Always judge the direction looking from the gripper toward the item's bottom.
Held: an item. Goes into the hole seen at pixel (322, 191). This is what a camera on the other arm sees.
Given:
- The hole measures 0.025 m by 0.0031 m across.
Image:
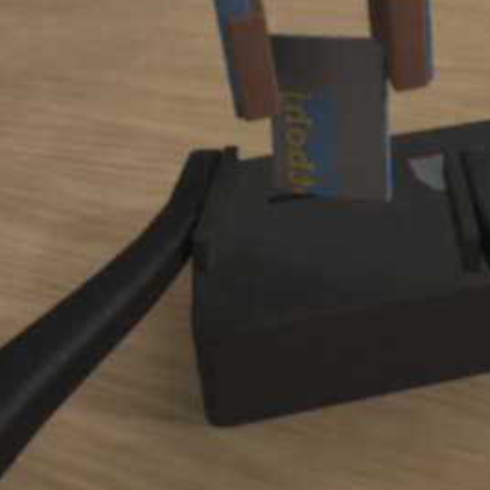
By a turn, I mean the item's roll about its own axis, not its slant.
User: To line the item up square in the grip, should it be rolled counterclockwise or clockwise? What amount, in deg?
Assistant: 29° counterclockwise
